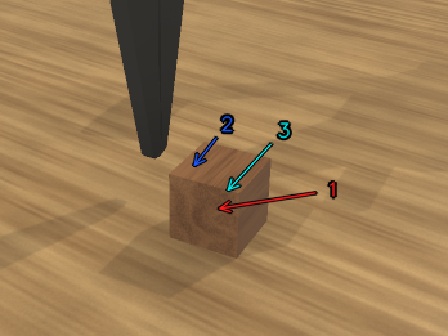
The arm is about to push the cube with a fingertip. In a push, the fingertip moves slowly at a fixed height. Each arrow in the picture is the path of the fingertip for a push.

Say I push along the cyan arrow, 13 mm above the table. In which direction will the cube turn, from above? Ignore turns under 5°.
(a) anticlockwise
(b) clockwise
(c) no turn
c
